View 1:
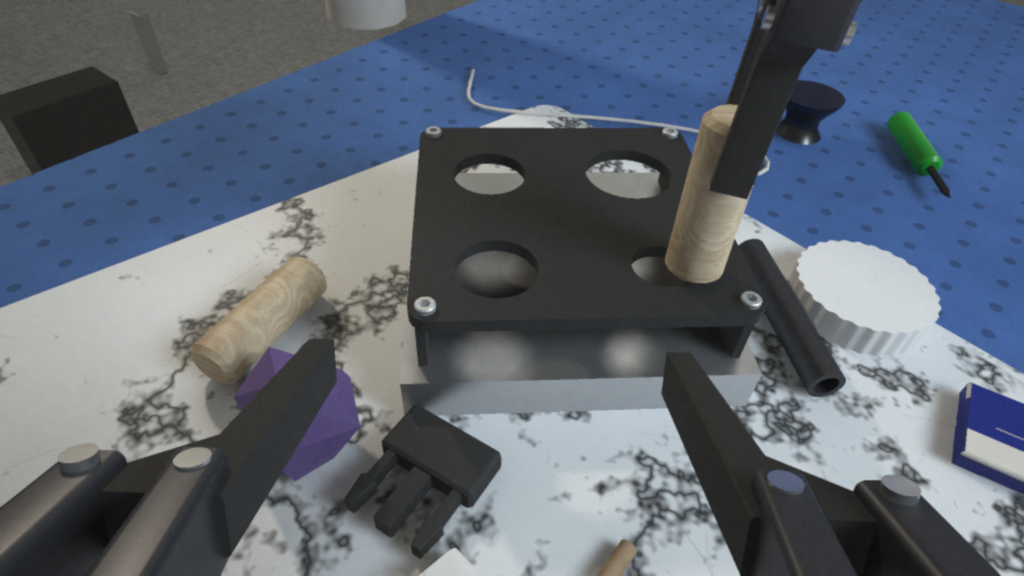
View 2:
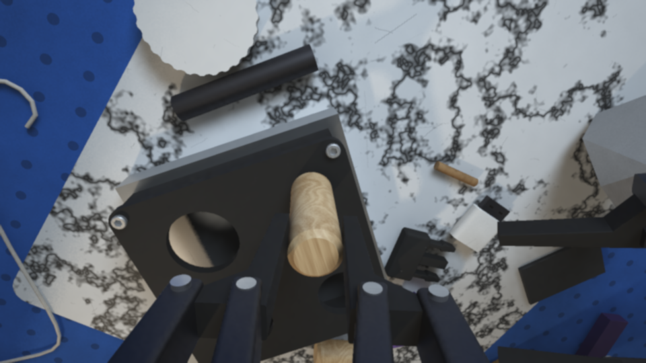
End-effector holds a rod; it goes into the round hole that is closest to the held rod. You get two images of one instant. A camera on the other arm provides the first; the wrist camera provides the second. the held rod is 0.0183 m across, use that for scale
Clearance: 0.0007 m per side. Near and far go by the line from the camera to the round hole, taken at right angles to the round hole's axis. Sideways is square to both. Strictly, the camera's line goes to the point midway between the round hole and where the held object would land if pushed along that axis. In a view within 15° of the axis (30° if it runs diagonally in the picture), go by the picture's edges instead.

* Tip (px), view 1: x=692, y=269
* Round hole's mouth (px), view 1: x=661, y=265
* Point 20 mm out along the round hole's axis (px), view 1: x=675, y=216
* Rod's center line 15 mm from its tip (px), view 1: x=704, y=231
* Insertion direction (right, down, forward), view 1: [-0.04, 0.72, 0.69]
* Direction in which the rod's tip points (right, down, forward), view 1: [-0.04, 0.75, 0.66]
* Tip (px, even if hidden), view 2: x=311, y=189
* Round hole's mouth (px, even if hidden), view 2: x=312, y=207
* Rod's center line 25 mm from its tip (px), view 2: x=313, y=215
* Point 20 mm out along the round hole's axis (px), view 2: x=315, y=229
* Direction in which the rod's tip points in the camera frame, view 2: [-0.06, -0.39, 0.92]
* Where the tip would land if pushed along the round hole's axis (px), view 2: x=311, y=188
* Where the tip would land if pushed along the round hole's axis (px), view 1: x=691, y=270

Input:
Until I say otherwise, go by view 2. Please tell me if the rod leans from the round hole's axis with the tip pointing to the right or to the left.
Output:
Right

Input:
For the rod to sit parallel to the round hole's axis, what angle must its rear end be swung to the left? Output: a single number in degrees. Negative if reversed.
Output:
-3

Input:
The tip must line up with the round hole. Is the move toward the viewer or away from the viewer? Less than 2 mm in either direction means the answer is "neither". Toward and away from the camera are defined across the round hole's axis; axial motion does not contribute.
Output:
Away

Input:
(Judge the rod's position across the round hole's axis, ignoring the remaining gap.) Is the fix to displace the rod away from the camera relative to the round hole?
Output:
Yes
